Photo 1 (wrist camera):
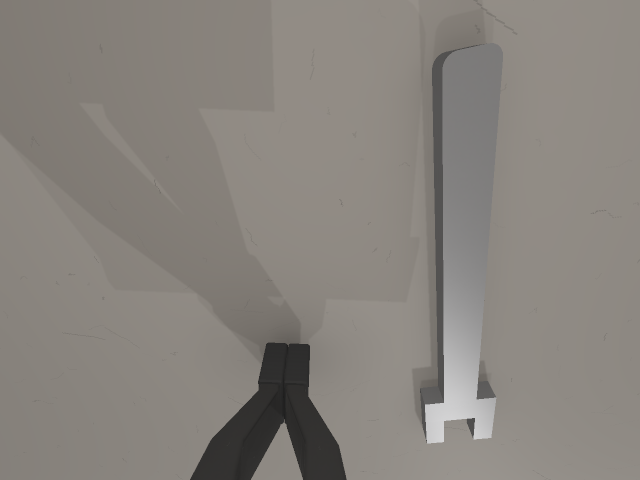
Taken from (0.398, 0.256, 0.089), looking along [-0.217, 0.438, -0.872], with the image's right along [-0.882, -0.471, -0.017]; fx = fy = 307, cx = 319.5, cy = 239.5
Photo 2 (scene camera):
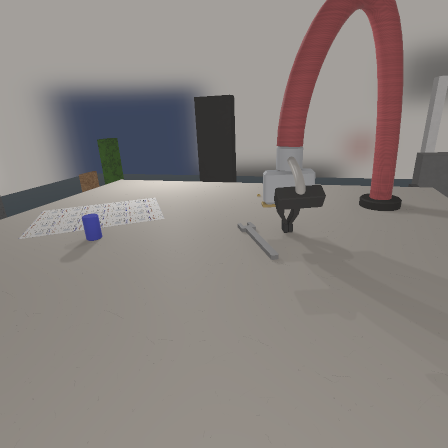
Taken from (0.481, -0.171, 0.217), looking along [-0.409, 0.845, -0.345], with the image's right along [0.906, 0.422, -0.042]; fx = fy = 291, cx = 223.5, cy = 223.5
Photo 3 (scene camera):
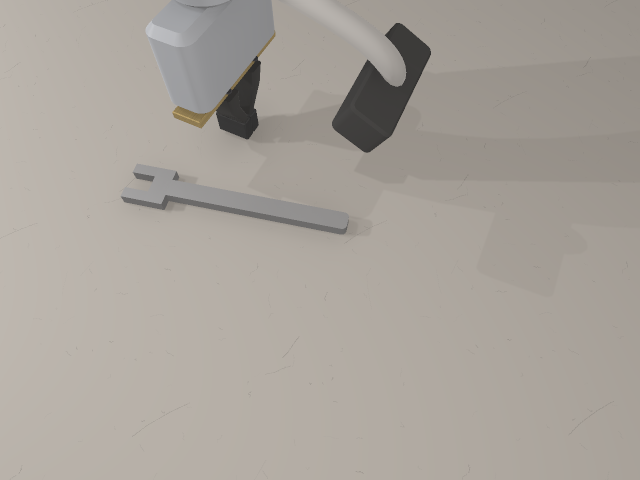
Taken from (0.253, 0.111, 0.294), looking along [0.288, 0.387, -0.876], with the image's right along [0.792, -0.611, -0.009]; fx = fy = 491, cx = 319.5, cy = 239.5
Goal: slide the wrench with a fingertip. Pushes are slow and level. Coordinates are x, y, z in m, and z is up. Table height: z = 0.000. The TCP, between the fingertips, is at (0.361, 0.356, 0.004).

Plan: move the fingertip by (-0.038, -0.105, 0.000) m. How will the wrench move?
It slides, and turns clockwise by about 25° (seen from above).

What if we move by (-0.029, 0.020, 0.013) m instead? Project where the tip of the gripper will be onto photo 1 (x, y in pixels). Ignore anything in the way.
(326, 442)

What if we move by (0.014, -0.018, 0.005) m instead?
(271, 335)

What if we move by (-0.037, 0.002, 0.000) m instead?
(362, 395)
